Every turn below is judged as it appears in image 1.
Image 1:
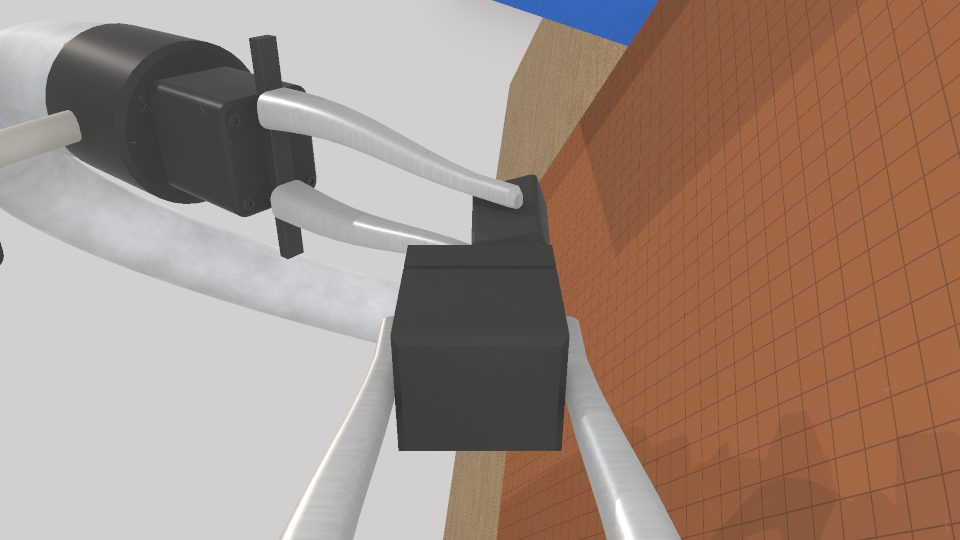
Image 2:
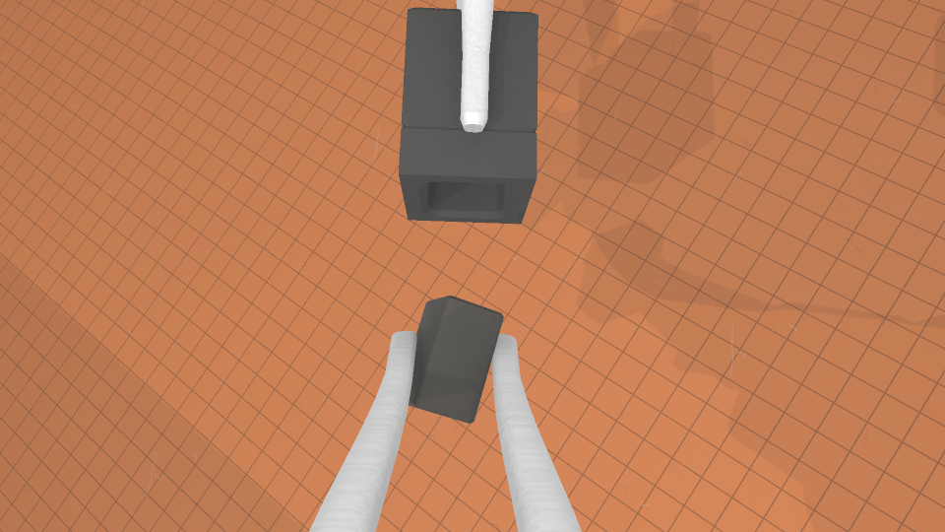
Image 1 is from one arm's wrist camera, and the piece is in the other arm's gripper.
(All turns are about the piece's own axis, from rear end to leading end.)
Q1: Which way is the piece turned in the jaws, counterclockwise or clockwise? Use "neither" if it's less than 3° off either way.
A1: Counterclockwise

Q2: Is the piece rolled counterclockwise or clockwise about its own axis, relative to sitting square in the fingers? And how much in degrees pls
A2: Counterclockwise, 18°
